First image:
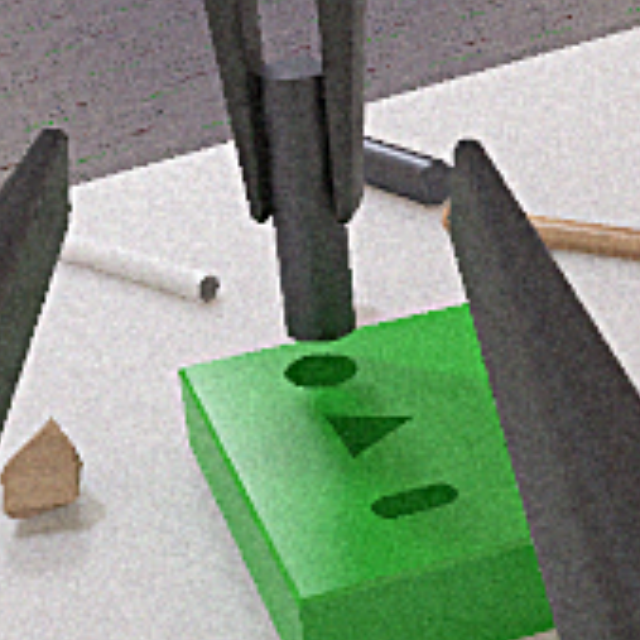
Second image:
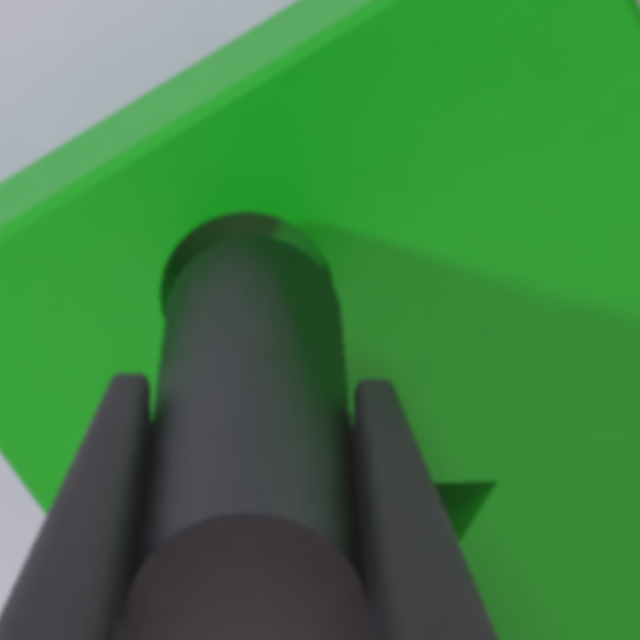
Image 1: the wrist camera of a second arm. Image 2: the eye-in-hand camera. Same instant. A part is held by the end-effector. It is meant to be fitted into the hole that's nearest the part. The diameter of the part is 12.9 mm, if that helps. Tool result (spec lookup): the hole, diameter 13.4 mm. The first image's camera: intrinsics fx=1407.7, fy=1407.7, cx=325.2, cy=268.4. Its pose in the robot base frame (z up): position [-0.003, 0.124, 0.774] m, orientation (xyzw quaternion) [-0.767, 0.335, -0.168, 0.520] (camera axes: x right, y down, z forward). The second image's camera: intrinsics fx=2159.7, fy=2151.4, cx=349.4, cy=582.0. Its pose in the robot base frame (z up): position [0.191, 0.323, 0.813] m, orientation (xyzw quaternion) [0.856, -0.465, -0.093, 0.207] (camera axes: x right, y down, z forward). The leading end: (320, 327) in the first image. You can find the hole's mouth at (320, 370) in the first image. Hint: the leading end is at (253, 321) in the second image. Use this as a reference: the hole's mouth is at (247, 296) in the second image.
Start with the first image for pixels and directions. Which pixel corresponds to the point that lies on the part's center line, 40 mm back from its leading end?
(299, 115)
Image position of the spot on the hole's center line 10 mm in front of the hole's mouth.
(315, 321)
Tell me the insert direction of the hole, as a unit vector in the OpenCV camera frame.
[0.09, 0.91, 0.40]
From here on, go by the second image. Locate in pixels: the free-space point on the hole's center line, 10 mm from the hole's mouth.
(245, 340)
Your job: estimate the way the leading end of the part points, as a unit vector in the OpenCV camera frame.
[-0.03, -0.44, 0.90]
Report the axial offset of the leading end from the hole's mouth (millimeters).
8.3 mm
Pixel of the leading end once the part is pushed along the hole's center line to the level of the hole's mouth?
(254, 285)
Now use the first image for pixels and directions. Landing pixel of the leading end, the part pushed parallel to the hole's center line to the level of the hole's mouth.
(325, 367)
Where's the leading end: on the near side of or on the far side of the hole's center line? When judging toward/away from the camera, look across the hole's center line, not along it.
far side
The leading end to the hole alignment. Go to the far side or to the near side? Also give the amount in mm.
near side, 0.7 mm
